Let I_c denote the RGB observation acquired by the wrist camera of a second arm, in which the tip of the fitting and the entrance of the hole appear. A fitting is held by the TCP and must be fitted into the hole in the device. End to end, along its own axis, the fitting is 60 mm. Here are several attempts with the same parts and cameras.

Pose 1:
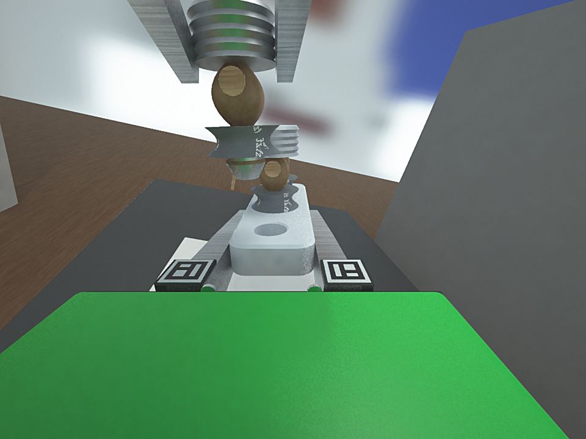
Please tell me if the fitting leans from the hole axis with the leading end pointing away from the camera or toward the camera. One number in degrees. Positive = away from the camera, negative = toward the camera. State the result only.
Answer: 0

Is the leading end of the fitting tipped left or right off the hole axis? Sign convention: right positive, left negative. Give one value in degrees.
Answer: 1

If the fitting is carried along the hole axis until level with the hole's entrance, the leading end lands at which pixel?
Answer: [251, 233]

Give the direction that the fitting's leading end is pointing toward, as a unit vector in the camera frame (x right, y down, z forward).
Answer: [0.02, 0.93, 0.37]

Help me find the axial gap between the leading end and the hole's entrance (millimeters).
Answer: 28.3

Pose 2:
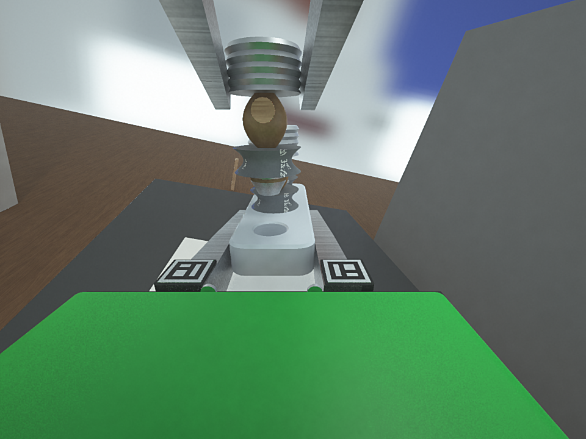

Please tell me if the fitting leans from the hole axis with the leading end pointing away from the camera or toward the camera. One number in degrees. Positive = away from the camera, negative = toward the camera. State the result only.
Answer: 0

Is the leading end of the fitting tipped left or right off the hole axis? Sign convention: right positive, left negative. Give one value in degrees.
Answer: 0

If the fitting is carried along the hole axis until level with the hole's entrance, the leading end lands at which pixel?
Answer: [270, 228]

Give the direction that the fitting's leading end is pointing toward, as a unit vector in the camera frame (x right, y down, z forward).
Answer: [0.00, 0.93, 0.37]

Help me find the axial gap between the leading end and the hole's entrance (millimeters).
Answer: 19.1

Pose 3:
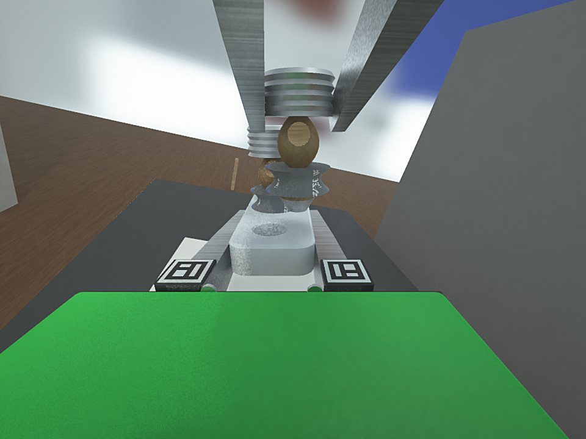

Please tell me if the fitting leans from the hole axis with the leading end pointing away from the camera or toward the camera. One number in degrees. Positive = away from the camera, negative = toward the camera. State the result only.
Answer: 0

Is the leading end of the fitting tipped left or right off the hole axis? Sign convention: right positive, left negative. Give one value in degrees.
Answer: 0

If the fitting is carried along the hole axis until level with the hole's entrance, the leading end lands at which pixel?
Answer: [297, 227]

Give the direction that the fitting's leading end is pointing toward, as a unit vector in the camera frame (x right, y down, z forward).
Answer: [0.00, 0.93, 0.37]

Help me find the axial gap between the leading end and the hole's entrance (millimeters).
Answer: 10.1

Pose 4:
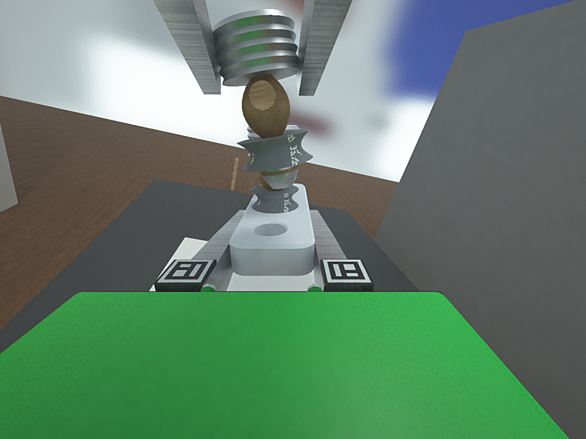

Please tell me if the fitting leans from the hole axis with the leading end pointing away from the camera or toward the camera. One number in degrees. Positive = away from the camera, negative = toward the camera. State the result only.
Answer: 1

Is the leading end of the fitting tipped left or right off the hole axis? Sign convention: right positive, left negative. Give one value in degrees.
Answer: 10

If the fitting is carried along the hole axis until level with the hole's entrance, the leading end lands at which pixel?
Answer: [283, 233]

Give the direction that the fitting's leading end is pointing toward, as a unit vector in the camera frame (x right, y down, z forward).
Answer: [0.17, 0.91, 0.39]

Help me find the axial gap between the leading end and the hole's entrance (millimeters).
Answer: 24.5

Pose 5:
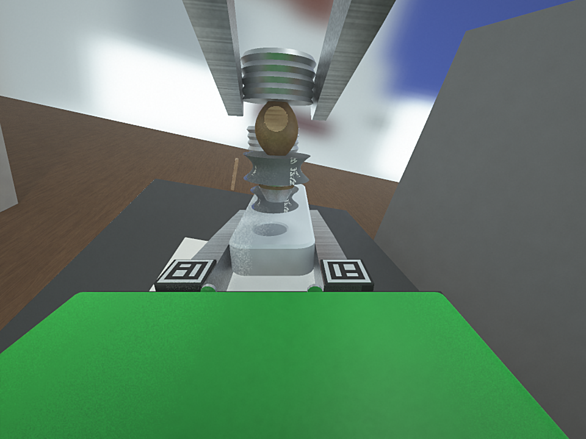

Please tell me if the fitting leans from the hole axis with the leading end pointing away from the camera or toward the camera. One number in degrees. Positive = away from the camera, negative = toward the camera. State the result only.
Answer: -1

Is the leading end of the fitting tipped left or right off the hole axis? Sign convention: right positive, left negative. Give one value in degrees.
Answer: -2

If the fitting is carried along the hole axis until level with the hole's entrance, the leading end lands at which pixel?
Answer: [277, 228]

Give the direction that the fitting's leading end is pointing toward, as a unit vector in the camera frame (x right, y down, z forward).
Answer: [-0.04, 0.93, 0.35]

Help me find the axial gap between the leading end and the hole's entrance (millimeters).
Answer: 15.8
